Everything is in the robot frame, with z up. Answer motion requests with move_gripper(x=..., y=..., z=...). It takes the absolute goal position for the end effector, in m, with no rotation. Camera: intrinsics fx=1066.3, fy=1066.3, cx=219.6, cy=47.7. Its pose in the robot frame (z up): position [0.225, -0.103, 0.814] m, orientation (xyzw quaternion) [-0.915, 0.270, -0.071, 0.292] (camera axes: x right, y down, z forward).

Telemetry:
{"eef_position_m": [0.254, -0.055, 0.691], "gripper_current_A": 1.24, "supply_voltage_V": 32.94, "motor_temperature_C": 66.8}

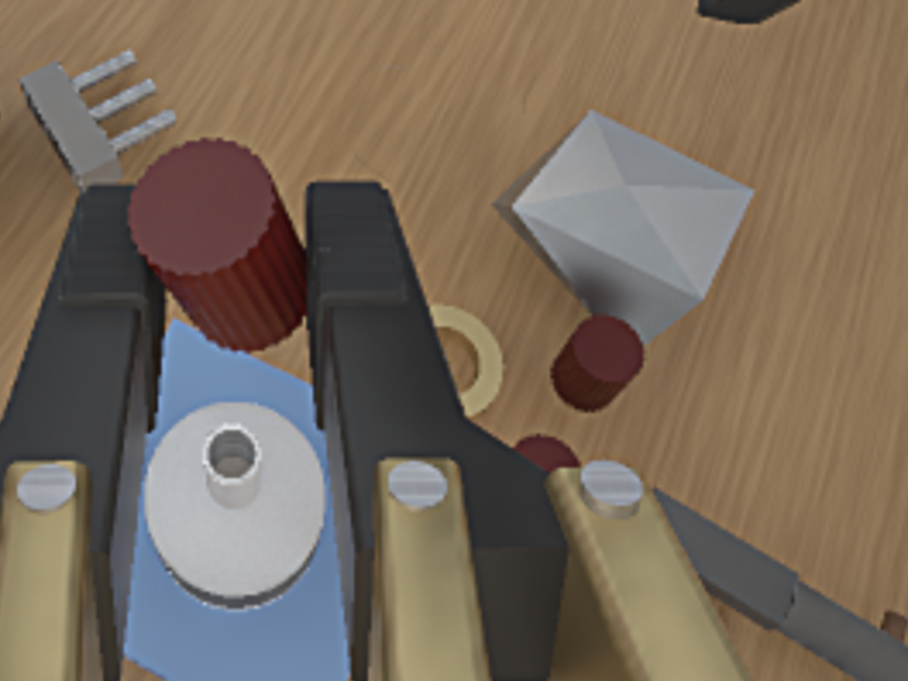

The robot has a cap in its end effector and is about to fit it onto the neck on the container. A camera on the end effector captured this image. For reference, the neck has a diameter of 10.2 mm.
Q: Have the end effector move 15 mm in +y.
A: move_gripper(x=0.254, y=-0.040, z=0.691)

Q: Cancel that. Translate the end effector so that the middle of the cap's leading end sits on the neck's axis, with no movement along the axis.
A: move_gripper(x=0.250, y=-0.055, z=0.691)
